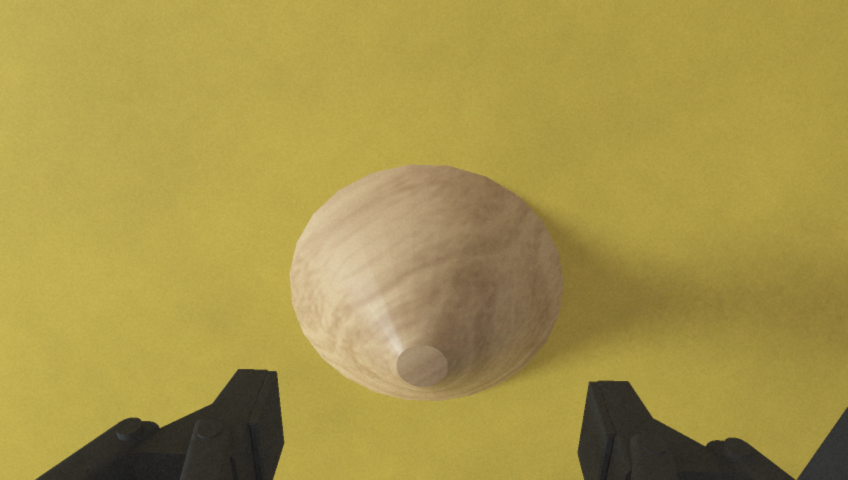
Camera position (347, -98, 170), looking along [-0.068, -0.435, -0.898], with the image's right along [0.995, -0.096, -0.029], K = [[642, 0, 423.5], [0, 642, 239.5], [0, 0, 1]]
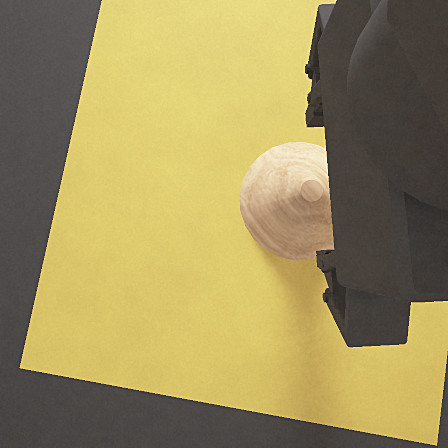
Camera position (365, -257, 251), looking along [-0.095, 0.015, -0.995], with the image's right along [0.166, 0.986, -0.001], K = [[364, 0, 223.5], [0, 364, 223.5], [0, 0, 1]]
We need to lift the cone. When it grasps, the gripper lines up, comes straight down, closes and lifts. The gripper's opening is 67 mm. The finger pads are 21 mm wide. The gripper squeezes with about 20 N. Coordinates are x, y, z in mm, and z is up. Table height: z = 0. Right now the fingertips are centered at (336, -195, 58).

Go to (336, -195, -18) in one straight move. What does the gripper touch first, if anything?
The cone
